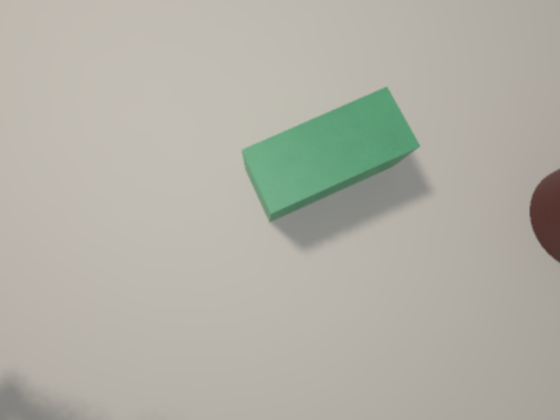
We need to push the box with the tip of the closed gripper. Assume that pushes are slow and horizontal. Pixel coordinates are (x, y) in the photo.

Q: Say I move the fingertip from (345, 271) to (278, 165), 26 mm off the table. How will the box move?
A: It slides, and turns clockwise by about 35° (seen from above).
